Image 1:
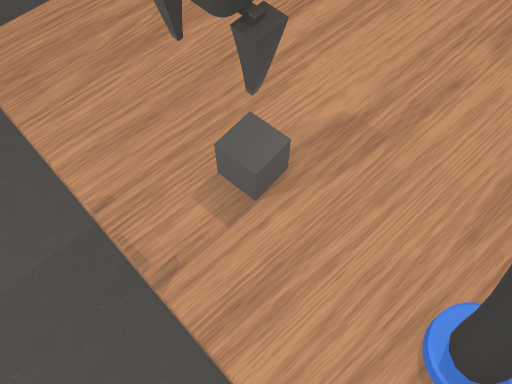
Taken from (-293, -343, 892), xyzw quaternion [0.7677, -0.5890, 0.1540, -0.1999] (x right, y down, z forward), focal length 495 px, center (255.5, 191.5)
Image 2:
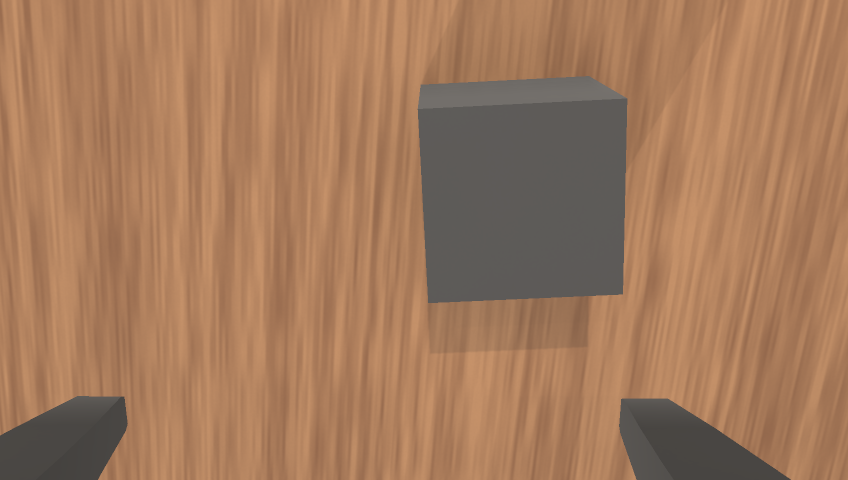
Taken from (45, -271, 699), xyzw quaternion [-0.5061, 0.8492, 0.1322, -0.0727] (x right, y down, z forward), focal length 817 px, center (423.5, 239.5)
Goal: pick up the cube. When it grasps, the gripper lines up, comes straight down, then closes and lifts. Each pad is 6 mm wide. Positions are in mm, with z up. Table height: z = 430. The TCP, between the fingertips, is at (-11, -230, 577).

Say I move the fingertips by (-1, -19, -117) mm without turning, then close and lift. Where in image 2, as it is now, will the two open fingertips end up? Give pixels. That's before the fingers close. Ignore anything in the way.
(318, 193) and (593, 194)

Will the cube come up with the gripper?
No

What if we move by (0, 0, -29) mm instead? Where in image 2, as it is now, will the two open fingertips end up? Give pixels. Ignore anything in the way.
(177, 339) and (588, 341)

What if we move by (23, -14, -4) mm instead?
(122, 250) and (633, 251)

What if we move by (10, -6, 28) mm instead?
(46, 435) and (677, 438)

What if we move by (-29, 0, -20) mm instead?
(245, 474) and (658, 476)

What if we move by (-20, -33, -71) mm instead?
(383, 277) and (713, 278)
